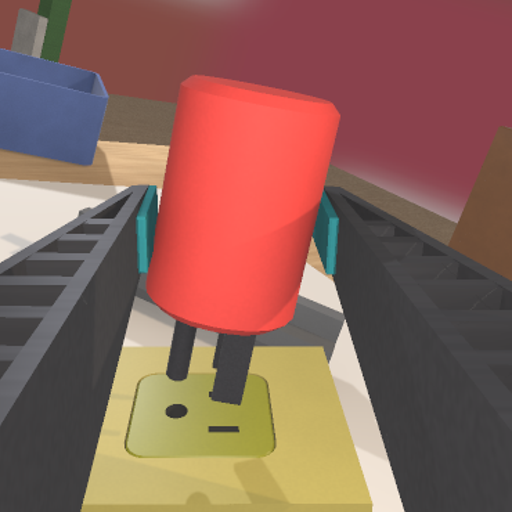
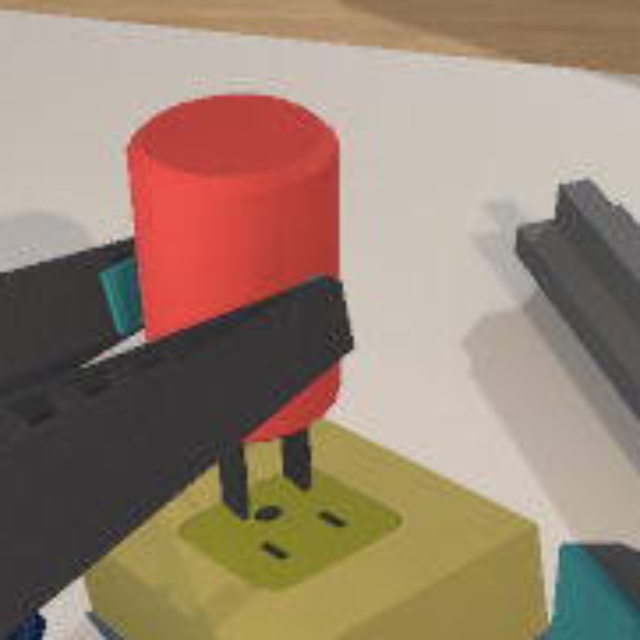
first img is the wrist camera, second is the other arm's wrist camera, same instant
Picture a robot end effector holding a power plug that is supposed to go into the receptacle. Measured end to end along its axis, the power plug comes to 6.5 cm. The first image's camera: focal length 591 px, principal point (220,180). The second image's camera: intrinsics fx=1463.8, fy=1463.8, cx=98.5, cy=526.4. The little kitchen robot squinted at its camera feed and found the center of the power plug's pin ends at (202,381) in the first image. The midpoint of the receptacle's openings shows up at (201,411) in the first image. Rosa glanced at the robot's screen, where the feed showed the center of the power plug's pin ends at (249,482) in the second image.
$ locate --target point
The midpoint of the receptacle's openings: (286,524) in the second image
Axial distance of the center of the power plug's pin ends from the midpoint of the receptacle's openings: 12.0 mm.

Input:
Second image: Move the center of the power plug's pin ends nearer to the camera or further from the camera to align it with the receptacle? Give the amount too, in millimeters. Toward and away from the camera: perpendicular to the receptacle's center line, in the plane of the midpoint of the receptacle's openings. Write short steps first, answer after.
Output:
The second image: leading end at (249,482), receptacle at (286,524)
The first image: leading end at (202,381), receptacle at (201,411)
Let g be the gap along the axis, d the offset away from the second image's camera, and s the offset to the right in the second image
s ≈ -4.8 mm
In the second image it looks 8.5 mm out along the axis: 0.85 g + 0.53 d + 0.01 s = 8.5
In the first image it looks 0.3 mm across the axis (right is positive): -0.86 d + 0.5 s = 0.3
Solving: g = 12.0 mm, d = -3.1 mm
Answer: 3.1 mm further
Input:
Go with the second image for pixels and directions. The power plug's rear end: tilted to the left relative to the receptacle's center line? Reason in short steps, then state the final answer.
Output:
Leading end at (249,482)
50 mm back along its center line: (235,224)
If it were straight, that would be at (189,213)
The difference has a component of 41.9 px to the right
At about 6.52 px/mm, that's 41.9 / 6.52 = 6.4 mm
Its rear end leans asin(6.4 / 50) = 7° that way, so its leading end points to the left
Answer: No
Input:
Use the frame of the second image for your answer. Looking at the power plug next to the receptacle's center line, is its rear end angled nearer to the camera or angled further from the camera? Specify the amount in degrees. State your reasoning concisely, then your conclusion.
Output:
If it were straight, the power plug would be seen about 60° from end-on
It's seen about 52° from end-on
Its rear end leans 60 - 52 = 8° nearer to the camera, so its leading end points further from the camera
Answer: 8° nearer
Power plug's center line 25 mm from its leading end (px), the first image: (224,276)
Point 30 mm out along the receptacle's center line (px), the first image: (200,294)
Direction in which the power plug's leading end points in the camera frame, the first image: [-0.19, 0.96, 0.22]
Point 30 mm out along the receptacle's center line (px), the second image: (255,377)
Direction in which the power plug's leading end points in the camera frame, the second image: [0.11, 0.77, 0.63]
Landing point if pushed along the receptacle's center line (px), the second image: (262,539)
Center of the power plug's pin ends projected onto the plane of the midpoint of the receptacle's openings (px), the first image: (202,427)
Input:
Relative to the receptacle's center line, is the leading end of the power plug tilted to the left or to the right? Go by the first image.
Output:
Left
